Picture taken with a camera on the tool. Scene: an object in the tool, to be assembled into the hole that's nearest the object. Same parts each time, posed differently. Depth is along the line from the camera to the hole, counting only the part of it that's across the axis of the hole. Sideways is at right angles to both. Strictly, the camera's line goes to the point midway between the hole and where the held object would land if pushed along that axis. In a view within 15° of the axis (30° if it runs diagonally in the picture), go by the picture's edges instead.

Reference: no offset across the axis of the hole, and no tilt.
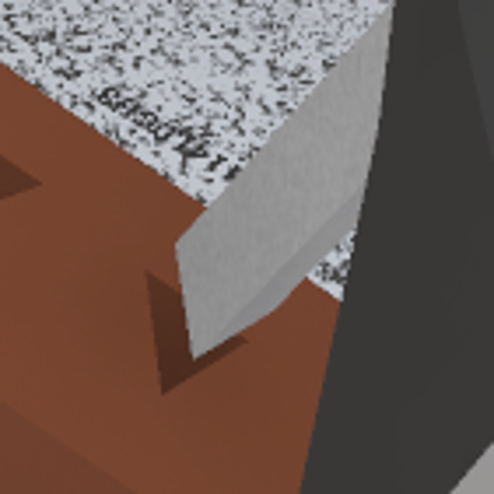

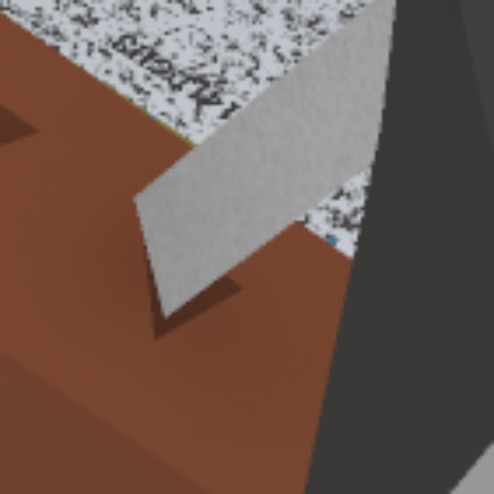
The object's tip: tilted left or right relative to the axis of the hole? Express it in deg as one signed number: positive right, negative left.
-7
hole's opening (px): (180, 280)
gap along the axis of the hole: 2.5 mm

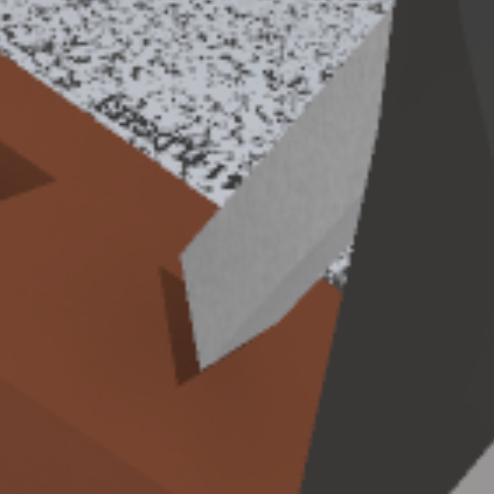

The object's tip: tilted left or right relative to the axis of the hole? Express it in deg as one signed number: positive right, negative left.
1
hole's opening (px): (199, 327)
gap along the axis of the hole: 5.7 mm

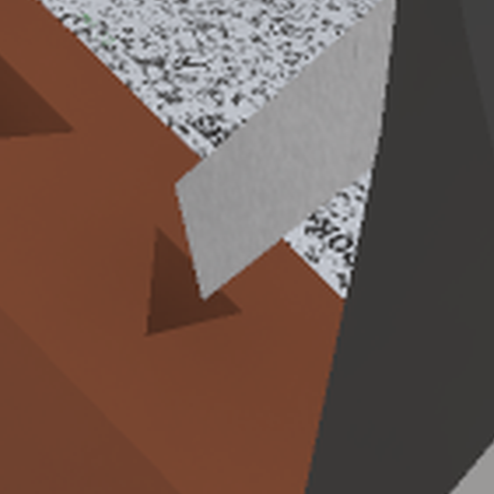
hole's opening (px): (182, 289)
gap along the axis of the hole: 9.3 mm

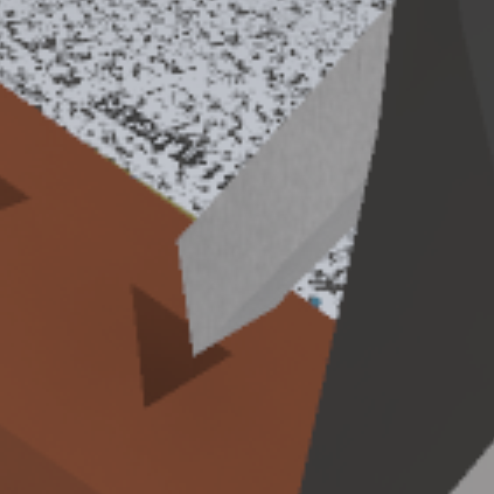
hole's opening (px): (170, 346)
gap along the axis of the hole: 10.4 mm

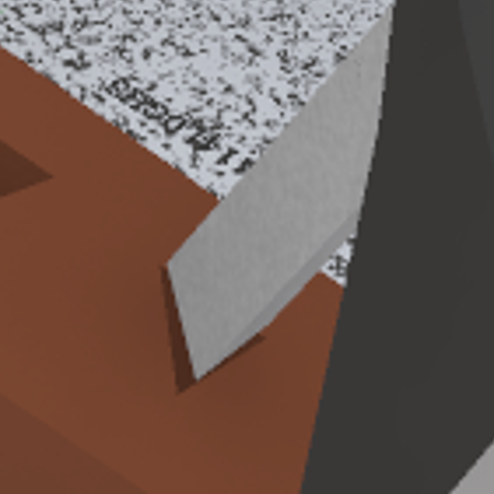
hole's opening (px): (201, 331)
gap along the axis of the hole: 1.3 mm

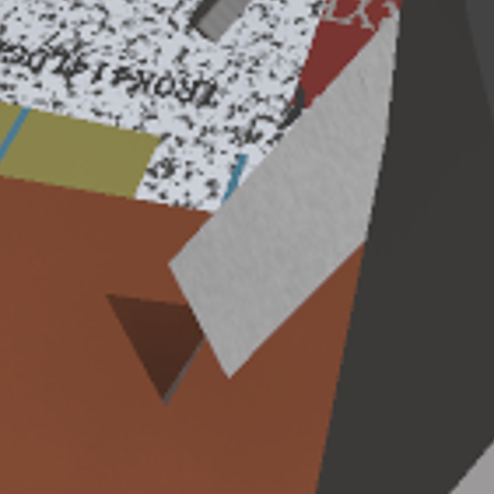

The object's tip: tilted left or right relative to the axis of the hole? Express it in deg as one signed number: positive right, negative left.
-8
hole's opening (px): (164, 335)
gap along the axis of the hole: 12.2 mm

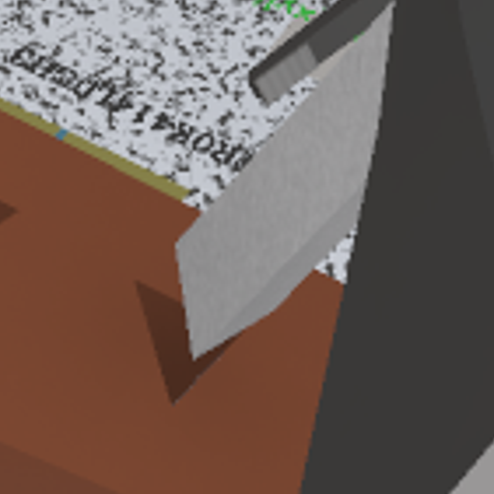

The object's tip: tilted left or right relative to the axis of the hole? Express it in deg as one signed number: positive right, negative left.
0
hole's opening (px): (183, 338)
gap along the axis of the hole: 6.5 mm
